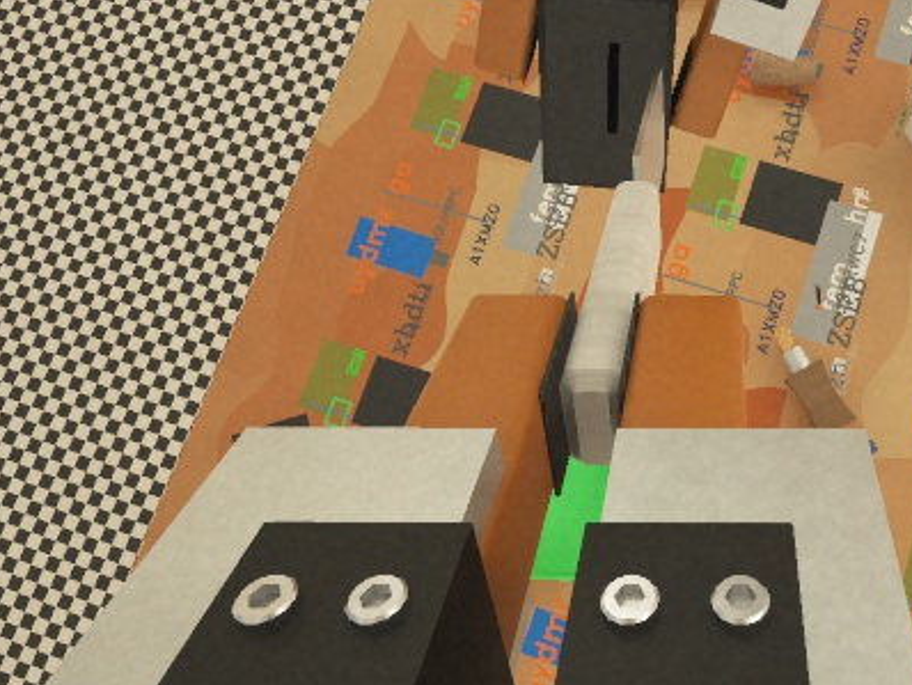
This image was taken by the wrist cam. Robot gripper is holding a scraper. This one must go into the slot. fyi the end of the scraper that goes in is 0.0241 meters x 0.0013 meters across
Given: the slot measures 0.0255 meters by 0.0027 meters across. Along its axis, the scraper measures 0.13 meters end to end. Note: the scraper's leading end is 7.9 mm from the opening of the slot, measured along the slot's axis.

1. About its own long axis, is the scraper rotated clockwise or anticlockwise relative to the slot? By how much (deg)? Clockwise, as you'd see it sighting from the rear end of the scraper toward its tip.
6 degrees anticlockwise

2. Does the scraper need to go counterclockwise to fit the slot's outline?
No

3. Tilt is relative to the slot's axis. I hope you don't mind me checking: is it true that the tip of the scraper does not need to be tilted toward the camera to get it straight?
No

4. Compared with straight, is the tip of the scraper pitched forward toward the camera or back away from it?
The tip is pitched back away from the camera.

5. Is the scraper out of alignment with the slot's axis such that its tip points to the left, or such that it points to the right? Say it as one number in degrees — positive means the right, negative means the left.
2

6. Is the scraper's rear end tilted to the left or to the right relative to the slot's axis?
left
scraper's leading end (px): (662, 105)
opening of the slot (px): (613, 90)
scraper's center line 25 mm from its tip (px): (655, 137)
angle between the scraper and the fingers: 0 degrees
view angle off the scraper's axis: 18 degrees
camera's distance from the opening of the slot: 22.0 cm
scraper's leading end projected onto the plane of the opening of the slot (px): (663, 95)
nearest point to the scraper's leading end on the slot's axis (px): (610, 100)
